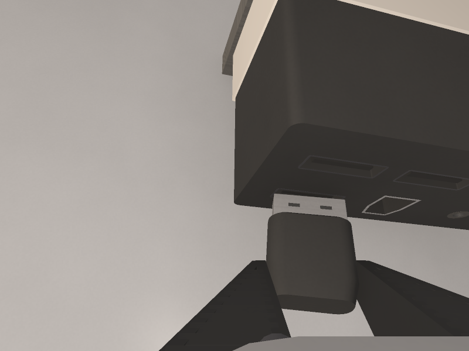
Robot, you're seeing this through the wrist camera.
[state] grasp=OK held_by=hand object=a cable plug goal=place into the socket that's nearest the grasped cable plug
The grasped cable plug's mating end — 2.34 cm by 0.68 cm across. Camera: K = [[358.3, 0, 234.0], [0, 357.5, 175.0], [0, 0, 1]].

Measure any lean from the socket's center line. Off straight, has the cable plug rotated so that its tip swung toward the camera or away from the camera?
Away from the camera

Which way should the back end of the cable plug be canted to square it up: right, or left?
It should be canted right.

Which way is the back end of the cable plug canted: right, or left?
It's canted left.

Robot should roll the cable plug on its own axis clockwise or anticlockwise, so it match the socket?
clockwise

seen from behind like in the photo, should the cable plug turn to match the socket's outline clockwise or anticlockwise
clockwise
